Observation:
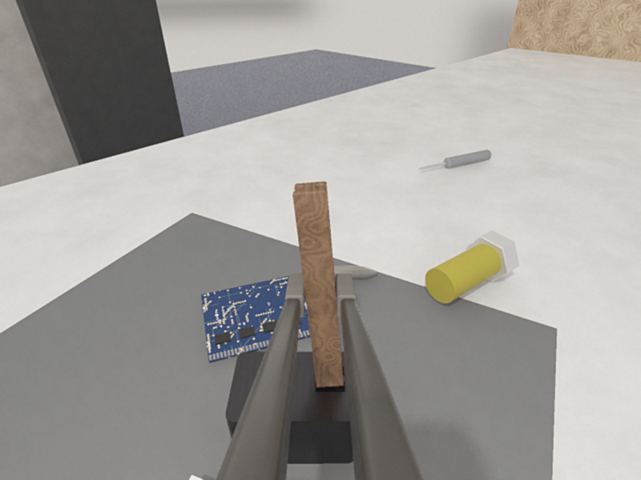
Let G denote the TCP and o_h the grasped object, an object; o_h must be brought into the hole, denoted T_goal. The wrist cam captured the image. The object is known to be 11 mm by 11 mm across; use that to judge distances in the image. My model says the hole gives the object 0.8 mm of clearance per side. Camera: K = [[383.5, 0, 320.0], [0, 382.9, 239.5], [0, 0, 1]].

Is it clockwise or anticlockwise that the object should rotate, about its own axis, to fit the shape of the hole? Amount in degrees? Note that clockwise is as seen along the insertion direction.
0°

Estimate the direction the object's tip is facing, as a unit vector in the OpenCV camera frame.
[0.09, 0.90, 0.43]

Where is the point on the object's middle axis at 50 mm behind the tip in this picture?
(319, 276)

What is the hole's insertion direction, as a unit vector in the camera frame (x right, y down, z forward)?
[0.00, 0.82, 0.57]

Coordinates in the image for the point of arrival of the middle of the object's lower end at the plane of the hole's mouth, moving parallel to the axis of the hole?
(329, 379)

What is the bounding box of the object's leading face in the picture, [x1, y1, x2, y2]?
[318, 368, 341, 386]

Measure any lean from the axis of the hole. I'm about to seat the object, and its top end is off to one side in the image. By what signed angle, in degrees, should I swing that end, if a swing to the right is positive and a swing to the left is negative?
5°

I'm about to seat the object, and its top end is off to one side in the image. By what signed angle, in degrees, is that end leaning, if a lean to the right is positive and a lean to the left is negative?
-5°

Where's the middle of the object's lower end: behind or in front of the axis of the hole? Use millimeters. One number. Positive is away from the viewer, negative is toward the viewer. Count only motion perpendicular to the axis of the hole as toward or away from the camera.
-0.2

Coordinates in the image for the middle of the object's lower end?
(330, 377)

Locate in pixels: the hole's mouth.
(329, 378)

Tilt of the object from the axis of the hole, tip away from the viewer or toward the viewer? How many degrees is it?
Toward, 9°

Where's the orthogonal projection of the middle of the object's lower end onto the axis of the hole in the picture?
(330, 376)
